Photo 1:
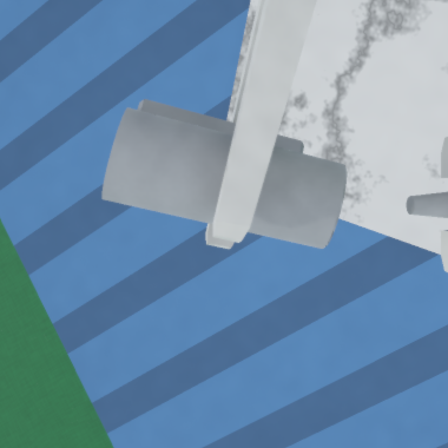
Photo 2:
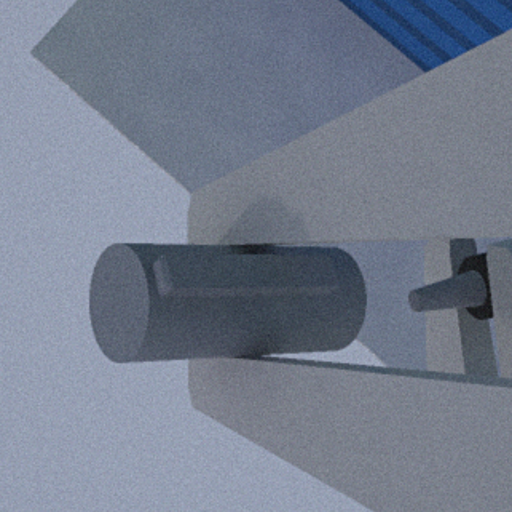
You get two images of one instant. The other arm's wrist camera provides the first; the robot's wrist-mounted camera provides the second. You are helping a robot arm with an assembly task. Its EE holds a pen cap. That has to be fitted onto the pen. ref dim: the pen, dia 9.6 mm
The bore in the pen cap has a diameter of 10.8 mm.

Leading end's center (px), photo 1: (334, 206)
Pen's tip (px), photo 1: (410, 205)
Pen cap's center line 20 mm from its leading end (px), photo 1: (198, 173)
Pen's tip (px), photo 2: (414, 301)
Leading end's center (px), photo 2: (332, 299)
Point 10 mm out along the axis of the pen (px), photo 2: (346, 315)
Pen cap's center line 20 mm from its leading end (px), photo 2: (202, 301)
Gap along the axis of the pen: 11.6 mm
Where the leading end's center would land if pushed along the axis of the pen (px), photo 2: (411, 282)
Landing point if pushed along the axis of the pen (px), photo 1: (403, 206)
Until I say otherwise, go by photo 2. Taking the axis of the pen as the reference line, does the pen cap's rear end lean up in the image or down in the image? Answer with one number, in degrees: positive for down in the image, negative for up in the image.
-7.9
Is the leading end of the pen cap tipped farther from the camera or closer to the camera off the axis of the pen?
Farther
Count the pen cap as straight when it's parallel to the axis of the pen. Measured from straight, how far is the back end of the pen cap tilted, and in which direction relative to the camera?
16.6°, toward the camera
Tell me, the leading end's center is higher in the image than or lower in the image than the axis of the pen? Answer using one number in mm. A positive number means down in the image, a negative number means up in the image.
-2.4
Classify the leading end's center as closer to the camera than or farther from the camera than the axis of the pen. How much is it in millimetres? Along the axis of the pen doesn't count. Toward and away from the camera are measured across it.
0.4 mm closer
